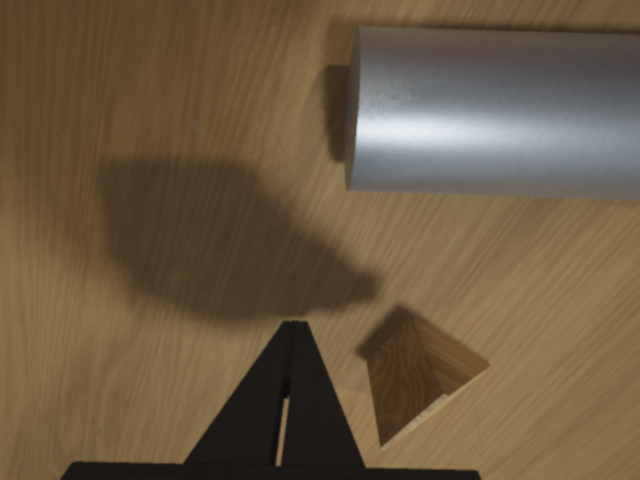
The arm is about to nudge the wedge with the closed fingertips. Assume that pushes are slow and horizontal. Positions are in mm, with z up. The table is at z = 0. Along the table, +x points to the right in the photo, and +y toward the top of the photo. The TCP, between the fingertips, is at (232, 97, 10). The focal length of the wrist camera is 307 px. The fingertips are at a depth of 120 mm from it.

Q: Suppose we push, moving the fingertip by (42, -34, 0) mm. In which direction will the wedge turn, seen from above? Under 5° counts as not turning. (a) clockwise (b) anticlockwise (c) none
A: b

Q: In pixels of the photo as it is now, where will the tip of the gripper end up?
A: (396, 393)

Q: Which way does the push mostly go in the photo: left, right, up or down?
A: right

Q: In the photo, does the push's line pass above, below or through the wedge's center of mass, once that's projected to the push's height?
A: Below it

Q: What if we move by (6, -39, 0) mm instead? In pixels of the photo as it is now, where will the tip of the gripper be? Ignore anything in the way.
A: (312, 400)

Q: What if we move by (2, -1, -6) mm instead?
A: (301, 321)
